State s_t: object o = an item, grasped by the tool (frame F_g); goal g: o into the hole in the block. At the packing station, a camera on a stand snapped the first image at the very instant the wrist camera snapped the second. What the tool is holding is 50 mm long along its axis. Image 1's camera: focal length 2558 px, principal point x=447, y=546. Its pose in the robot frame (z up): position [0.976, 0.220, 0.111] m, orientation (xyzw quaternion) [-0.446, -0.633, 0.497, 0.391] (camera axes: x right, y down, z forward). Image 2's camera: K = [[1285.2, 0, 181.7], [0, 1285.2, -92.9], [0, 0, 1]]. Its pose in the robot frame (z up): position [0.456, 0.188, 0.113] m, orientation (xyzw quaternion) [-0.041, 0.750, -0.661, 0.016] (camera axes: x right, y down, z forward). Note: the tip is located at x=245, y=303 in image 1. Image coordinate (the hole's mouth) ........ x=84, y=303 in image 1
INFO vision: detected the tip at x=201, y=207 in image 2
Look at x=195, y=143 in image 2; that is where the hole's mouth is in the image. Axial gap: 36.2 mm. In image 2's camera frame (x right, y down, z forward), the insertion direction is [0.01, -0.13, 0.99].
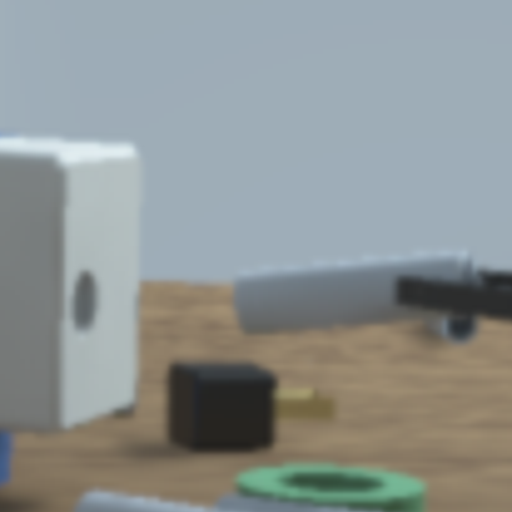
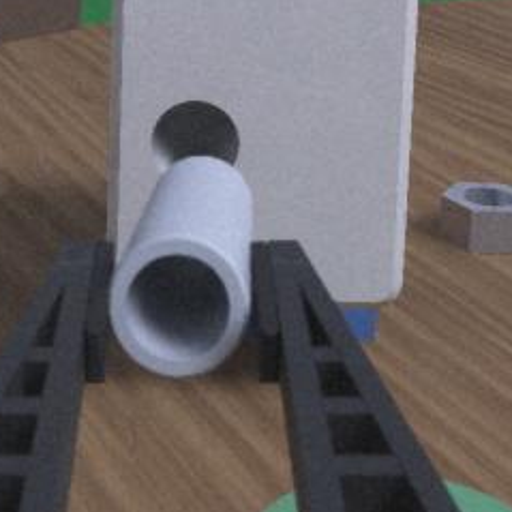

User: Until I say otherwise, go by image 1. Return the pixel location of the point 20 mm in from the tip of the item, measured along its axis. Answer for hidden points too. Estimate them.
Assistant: x=333, y=295

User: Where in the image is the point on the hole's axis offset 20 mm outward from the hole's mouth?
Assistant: x=172, y=310

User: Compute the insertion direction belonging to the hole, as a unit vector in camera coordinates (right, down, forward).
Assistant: [-0.97, -0.10, 0.21]

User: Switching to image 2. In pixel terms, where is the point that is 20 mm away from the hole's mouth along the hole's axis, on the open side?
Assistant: x=194, y=185

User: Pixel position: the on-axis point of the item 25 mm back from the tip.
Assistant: x=191, y=249

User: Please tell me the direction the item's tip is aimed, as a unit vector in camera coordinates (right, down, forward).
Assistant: [0.06, 0.04, 1.00]

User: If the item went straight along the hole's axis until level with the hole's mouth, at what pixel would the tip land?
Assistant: x=200, y=128

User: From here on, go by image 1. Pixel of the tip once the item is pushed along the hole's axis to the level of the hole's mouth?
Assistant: x=86, y=291

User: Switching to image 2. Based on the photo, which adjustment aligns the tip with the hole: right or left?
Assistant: left

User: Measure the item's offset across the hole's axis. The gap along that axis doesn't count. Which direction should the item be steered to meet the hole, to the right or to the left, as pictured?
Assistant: It should be steered to the left.

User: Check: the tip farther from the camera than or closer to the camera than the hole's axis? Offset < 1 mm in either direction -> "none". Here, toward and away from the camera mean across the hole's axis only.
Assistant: closer

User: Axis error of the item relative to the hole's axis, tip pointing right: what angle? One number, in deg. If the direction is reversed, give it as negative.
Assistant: 3

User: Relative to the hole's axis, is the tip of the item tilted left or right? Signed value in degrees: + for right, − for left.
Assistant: 3

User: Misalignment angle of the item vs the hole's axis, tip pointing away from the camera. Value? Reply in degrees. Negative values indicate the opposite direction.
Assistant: 10

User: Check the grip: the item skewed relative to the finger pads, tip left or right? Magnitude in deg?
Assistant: 4 degrees right

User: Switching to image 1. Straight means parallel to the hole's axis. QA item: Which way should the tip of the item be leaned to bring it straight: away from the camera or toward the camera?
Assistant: The tip should be leaned 4° toward the camera.

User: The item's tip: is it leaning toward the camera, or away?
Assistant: away
